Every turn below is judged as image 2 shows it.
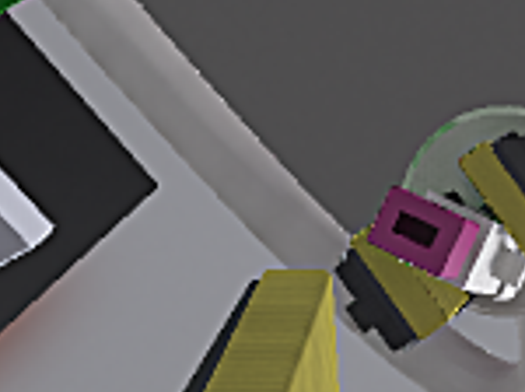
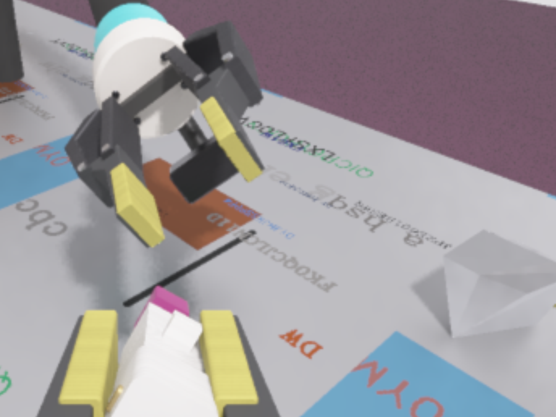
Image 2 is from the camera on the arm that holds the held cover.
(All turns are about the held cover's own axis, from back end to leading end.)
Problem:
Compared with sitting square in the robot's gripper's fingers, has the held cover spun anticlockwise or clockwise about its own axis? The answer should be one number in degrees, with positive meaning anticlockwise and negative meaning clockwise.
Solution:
-29
